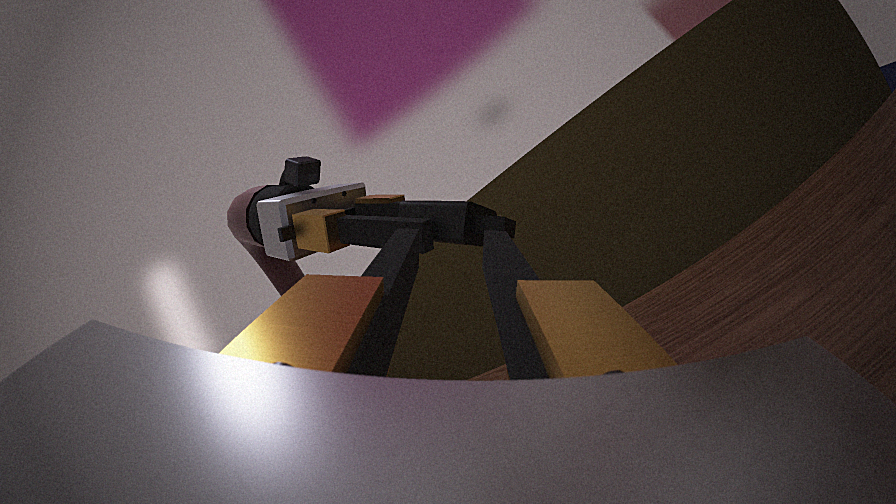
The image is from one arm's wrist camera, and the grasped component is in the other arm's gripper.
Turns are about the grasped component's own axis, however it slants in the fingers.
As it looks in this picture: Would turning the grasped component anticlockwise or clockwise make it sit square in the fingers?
anticlockwise
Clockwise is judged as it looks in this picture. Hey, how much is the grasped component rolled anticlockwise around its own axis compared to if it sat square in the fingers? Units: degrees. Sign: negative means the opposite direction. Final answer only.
-19.6
